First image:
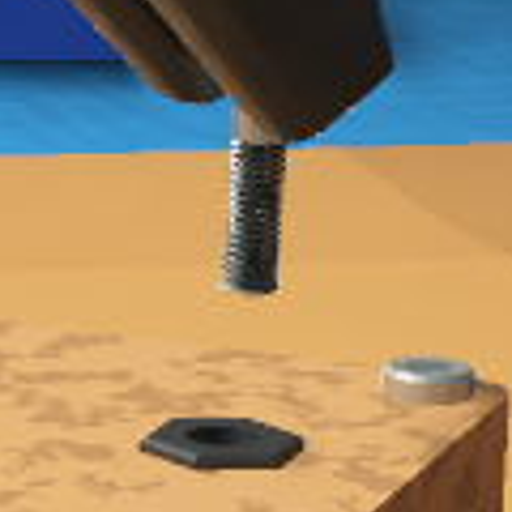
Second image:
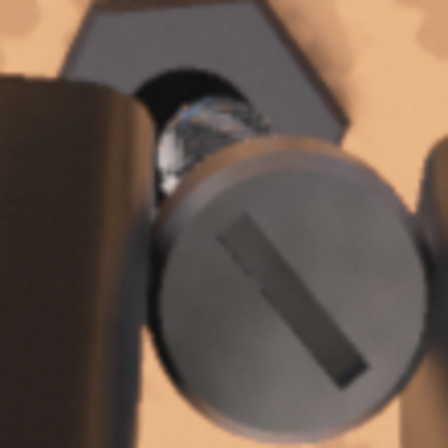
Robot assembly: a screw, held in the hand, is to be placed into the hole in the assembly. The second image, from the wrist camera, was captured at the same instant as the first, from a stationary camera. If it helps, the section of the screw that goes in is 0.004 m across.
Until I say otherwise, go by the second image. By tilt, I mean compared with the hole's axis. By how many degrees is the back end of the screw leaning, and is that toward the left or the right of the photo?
3°, toward the right.
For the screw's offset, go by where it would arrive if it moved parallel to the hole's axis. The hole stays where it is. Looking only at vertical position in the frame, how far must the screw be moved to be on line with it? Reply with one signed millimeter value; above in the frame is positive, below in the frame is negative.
-1.1 mm
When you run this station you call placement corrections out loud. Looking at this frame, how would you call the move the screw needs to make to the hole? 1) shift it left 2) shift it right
1
